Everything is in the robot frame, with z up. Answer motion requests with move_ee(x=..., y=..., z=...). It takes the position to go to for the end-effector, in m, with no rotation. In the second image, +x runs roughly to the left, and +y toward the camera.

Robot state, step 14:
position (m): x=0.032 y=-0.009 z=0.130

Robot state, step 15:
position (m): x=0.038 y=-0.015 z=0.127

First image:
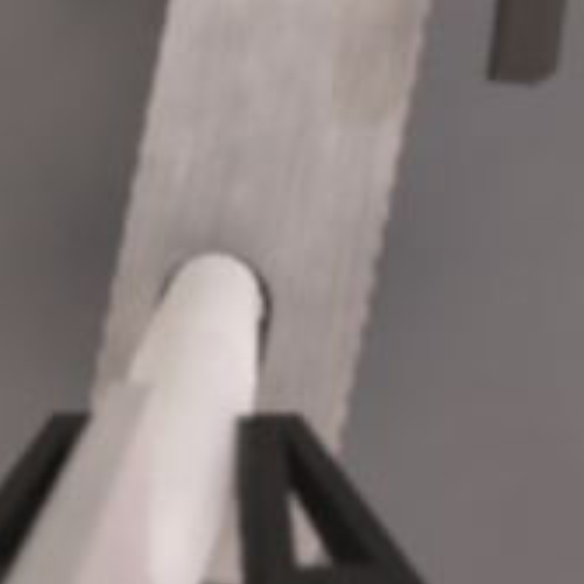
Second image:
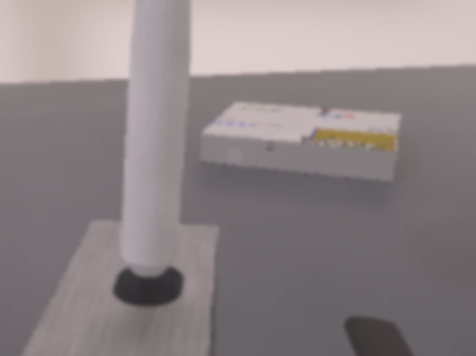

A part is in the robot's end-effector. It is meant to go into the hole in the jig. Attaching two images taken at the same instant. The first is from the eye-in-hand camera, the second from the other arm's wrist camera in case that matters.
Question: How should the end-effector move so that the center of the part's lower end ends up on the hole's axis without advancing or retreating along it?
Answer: move_ee(x=0.038, y=-0.018, z=0.127)
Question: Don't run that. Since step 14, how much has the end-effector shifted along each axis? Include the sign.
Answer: x=0.006 y=-0.006 z=-0.003
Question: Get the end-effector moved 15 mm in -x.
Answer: move_ee(x=0.023, y=-0.015, z=0.127)
